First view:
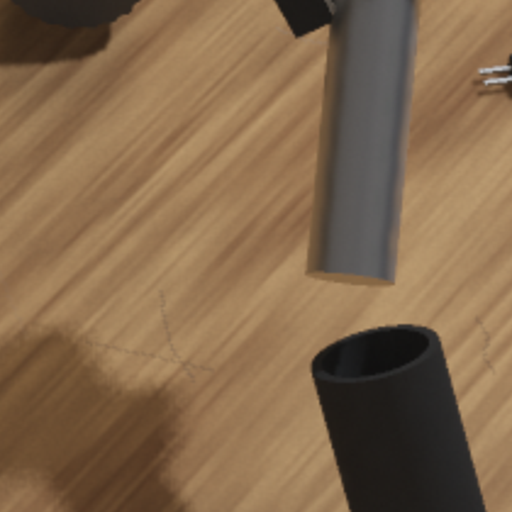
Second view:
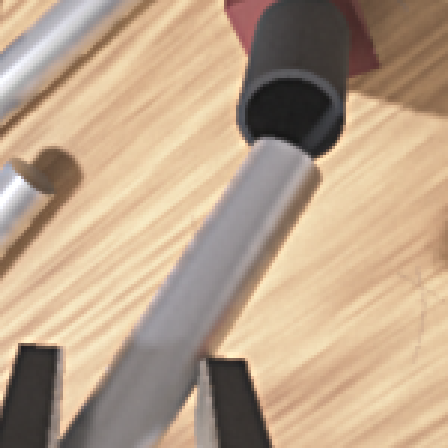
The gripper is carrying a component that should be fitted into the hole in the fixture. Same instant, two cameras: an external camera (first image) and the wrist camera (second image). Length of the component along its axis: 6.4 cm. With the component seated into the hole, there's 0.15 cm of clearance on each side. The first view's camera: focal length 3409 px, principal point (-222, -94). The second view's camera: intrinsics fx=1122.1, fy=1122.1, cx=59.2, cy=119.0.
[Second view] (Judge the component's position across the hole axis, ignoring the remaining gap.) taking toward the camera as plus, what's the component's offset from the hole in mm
-3.3 mm

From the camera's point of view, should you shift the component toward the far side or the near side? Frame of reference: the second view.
The near side

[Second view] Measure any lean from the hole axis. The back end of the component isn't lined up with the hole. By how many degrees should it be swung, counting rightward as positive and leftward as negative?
+21°

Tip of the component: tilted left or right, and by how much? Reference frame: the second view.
Right by 21°

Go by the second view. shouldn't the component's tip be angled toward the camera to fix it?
no

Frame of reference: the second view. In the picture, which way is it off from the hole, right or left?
right

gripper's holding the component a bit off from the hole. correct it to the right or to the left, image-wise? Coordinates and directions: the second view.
to the left
